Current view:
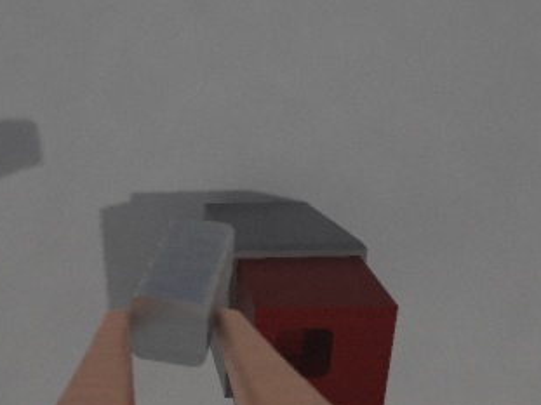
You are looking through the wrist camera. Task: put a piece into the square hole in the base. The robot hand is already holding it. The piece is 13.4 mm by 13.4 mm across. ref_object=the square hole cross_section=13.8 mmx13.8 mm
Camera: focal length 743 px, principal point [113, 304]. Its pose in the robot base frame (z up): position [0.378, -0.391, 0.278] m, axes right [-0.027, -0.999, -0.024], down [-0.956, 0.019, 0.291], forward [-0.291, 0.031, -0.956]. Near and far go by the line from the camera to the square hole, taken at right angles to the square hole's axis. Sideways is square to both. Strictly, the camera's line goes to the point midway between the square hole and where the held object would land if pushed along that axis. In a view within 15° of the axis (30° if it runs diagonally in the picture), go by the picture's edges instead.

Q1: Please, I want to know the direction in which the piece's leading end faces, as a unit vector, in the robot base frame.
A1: [0.27, -0.26, -0.93]
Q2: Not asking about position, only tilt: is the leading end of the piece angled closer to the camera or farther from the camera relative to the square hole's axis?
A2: closer
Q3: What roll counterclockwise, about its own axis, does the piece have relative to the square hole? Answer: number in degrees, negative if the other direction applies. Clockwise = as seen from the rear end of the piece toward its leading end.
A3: -2
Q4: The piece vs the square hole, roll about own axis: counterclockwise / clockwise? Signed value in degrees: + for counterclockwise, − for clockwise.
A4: -2
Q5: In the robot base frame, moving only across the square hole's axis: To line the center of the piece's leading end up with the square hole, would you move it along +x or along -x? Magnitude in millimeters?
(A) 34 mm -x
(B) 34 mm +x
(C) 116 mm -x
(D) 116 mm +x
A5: A
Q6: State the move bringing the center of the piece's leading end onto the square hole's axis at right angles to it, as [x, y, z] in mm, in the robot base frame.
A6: [-34.2, -27.2, -4.9]
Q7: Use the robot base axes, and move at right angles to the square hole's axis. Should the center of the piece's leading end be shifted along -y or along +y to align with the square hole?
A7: -y
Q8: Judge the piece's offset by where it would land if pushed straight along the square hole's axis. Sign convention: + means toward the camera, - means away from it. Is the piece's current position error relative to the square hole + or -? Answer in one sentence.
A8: The error is +.
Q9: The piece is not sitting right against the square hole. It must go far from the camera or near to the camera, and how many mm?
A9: Far from the camera, by 42 mm.
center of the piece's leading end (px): [200, 249]
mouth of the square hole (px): [303, 354]
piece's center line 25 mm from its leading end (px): [174, 316]
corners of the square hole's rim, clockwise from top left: [276, 329], [334, 328], [329, 378], [272, 378]
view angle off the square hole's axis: 31°
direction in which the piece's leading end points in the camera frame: [0.28, -0.53, 0.80]
